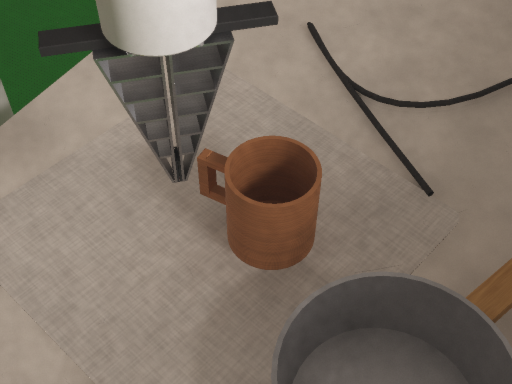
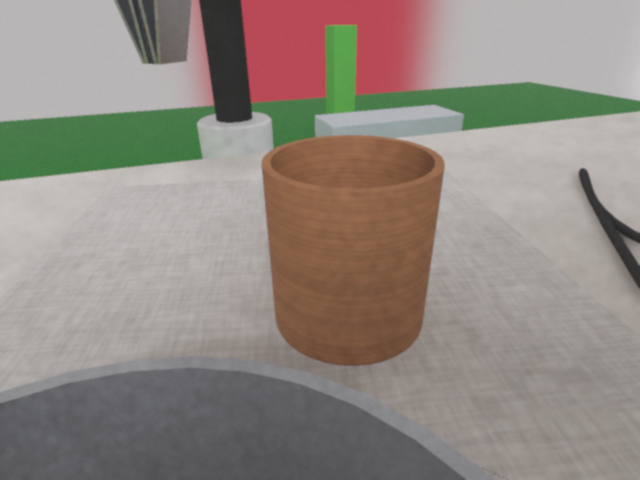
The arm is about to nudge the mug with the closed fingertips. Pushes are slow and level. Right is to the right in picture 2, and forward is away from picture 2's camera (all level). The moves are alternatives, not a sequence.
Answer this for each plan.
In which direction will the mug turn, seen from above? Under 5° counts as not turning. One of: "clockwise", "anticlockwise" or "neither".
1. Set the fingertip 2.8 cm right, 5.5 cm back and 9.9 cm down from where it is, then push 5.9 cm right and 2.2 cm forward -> anticlockwise
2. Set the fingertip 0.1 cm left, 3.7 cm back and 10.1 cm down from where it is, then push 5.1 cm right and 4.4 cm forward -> clockwise
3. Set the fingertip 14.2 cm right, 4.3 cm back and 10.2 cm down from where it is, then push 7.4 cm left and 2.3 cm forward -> clockwise
